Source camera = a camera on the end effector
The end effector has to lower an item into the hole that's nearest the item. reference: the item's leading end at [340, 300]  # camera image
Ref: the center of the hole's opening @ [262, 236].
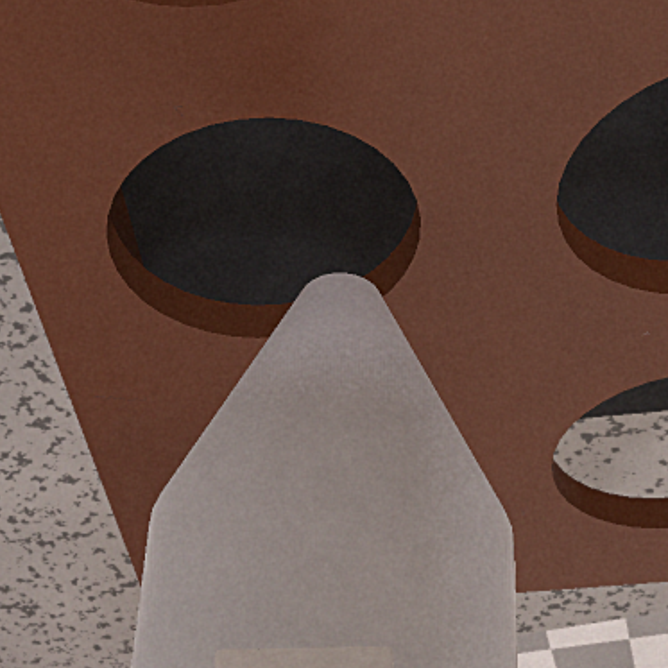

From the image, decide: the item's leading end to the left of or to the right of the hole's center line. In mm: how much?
6.8 mm right
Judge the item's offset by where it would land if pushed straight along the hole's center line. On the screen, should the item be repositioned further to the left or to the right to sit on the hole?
It should be repositioned further to the left.
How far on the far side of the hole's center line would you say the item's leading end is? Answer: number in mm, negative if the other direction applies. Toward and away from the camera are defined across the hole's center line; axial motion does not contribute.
-3.1
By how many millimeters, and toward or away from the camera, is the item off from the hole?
3.1 mm toward the camera.
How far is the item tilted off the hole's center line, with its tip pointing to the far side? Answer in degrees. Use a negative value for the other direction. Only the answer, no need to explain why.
+1
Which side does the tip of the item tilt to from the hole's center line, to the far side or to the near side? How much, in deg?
1 deg to the far side
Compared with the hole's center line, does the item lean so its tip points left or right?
Right
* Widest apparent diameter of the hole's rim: 313 px
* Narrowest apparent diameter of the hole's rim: 219 px
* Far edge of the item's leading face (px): [340, 327]
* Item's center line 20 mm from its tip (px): [331, 486]
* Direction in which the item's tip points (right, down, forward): [0.10, -0.81, 0.58]
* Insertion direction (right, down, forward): [0.02, -0.81, 0.58]
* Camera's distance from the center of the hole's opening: 15.2 cm
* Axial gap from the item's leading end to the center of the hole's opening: 11.1 mm
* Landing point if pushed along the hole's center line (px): [335, 209]
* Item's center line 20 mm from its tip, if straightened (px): [350, 487]
